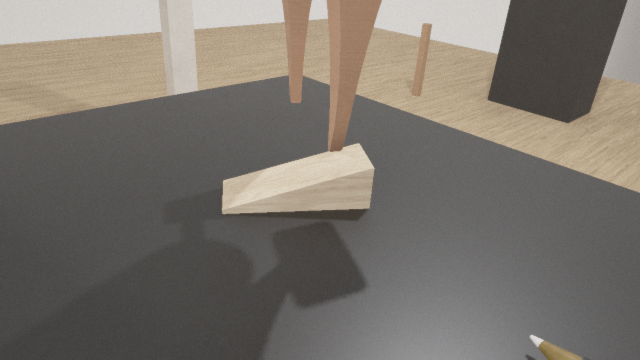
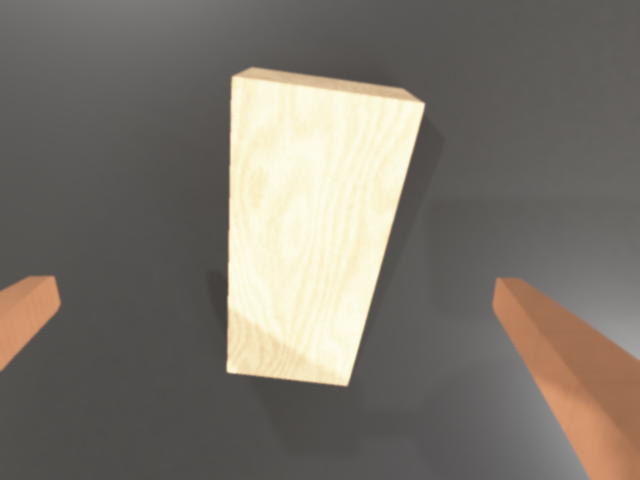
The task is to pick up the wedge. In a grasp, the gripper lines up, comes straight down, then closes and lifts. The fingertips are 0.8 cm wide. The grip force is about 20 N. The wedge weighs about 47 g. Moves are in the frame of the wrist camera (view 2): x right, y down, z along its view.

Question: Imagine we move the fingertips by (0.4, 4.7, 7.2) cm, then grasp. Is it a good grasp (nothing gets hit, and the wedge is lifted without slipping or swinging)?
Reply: No

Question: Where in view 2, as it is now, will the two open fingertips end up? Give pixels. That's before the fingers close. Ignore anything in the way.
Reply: (176, 400) and (433, 402)

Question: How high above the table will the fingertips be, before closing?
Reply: 0.5 cm

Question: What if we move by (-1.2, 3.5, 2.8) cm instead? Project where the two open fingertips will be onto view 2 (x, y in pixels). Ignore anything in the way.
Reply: (67, 407) and (410, 409)

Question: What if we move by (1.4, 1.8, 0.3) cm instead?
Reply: (128, 371) and (552, 373)

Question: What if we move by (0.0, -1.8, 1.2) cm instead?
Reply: (84, 208) and (476, 209)
